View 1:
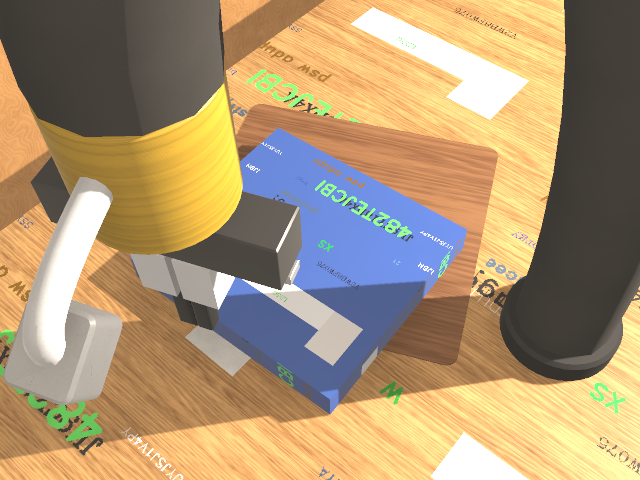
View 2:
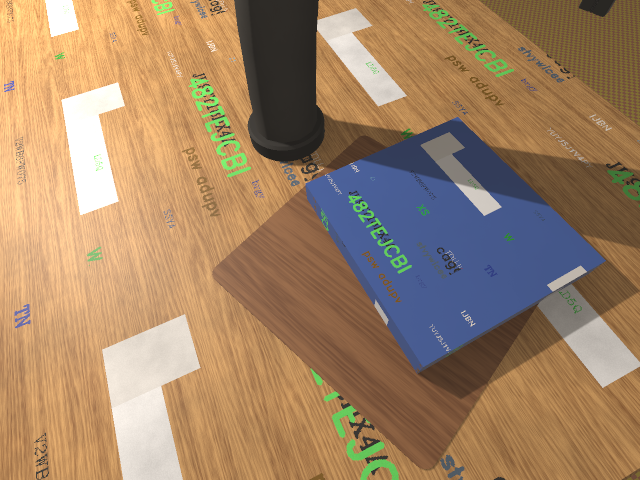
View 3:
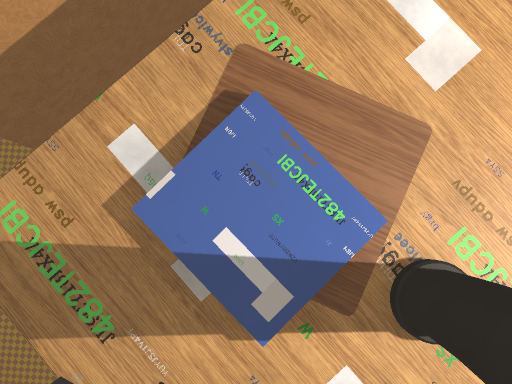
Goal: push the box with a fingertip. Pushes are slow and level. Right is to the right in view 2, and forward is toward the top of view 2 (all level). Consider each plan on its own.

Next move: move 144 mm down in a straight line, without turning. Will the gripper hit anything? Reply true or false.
false

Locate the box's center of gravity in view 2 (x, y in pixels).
(440, 226)

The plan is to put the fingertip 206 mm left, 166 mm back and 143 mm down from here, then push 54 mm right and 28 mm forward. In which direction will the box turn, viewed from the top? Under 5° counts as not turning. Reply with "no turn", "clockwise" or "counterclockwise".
no turn

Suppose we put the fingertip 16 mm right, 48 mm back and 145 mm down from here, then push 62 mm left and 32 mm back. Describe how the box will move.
It slides along with almost no turn.

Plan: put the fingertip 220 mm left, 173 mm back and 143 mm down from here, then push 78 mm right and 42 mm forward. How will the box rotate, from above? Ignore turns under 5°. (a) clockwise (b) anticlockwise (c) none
c
